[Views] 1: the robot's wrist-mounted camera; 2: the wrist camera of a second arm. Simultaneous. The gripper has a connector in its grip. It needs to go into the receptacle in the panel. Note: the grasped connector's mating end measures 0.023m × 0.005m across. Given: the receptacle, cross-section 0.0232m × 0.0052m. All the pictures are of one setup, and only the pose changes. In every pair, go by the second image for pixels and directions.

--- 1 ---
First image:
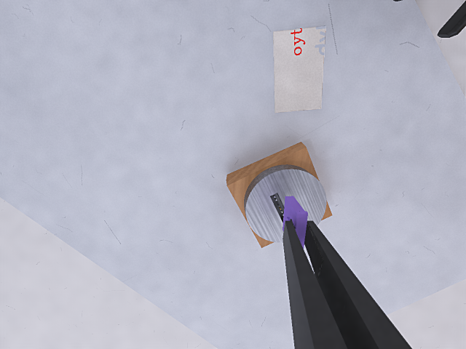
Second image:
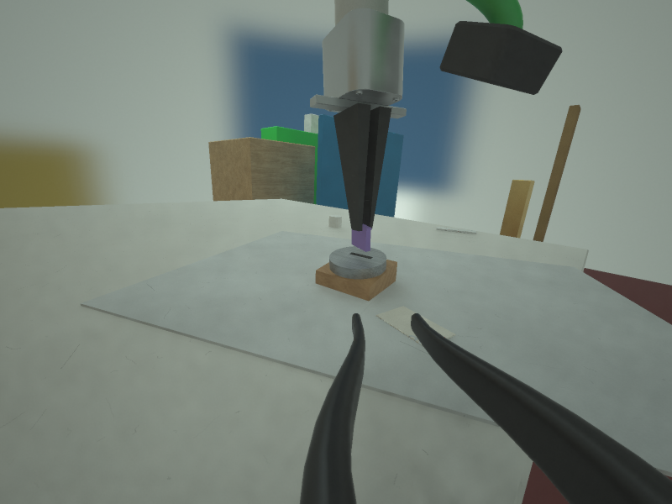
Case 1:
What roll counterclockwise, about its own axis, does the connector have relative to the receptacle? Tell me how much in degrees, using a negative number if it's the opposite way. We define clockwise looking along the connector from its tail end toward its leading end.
-26

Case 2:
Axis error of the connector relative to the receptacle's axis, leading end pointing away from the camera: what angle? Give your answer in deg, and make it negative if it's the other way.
0

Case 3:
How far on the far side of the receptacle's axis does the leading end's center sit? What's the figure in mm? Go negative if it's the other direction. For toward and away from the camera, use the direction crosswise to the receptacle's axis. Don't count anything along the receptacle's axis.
-2
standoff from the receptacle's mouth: 9 mm

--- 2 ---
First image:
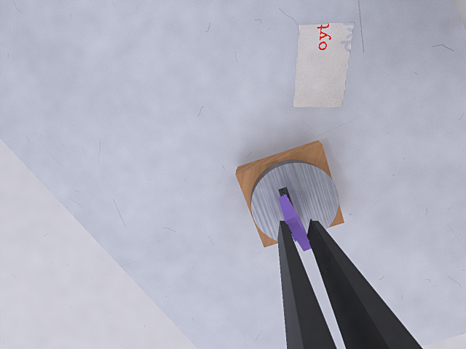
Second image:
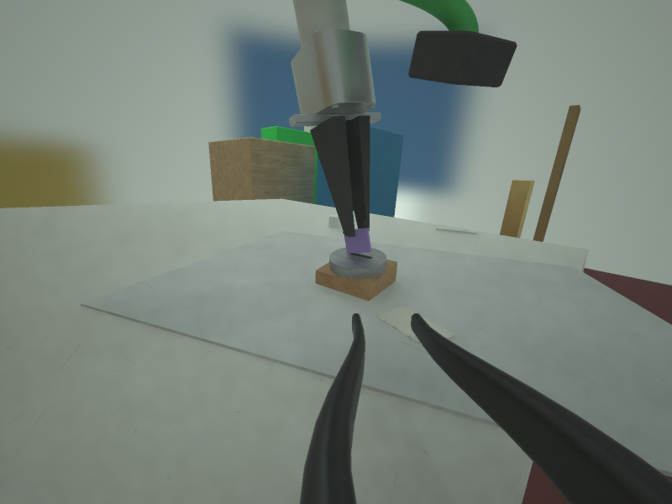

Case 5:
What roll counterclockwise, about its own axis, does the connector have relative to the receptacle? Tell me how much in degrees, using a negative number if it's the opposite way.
10

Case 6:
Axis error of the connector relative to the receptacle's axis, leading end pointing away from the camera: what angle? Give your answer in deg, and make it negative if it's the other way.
-9

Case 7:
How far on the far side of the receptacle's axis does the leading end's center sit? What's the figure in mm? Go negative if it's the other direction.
1
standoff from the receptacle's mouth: 3 mm
